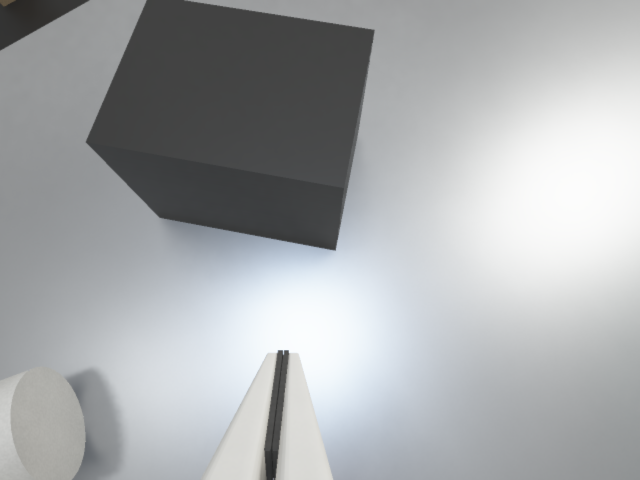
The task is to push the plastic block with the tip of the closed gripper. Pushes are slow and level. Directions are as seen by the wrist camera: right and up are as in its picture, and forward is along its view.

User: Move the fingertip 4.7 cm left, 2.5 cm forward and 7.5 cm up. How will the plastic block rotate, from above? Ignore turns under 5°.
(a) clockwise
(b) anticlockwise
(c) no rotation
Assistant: a

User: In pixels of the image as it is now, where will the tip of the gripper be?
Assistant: [156, 130]

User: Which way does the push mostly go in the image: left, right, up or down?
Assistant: up

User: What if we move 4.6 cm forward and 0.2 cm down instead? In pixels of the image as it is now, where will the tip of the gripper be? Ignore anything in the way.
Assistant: [292, 336]

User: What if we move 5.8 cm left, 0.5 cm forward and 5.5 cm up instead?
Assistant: [92, 179]
